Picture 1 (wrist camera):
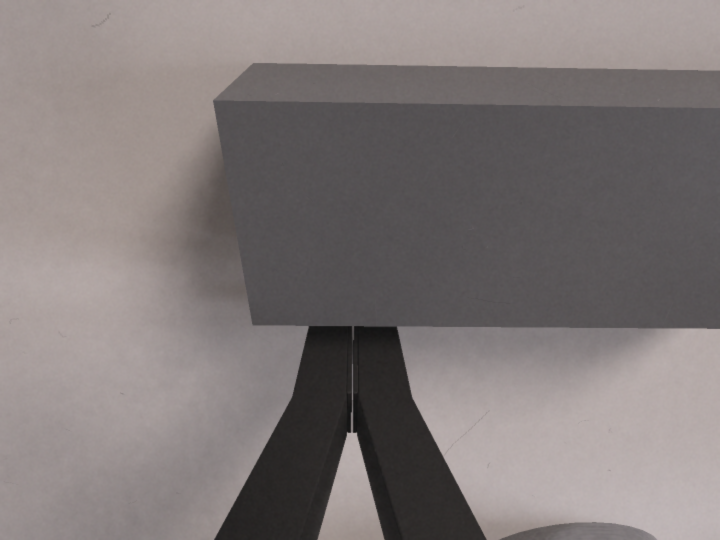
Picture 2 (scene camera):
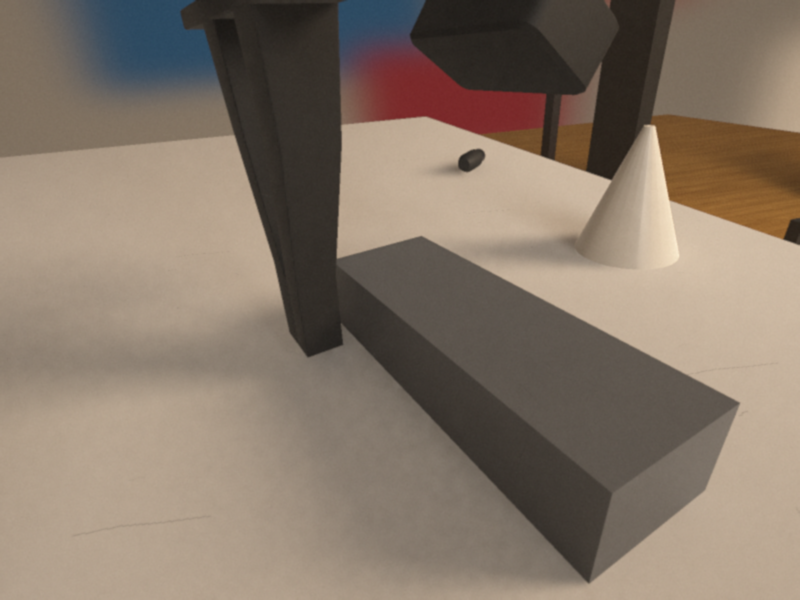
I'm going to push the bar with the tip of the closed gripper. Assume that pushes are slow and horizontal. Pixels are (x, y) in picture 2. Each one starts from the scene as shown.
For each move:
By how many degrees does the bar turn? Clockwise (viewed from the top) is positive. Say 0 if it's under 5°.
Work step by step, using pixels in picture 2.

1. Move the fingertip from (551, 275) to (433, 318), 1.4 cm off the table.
Center of mass: (476, 349)
Looking along the push, its line passes 2.4 cm right of the center of mass.
Pushing on the right turns it counterclockwise.
Answer: -20

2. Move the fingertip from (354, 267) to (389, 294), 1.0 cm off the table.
Center of mass: (476, 349)
The line of the push goes through the center of mass.
That leaves almost no lever to turn it.
Answer: 0
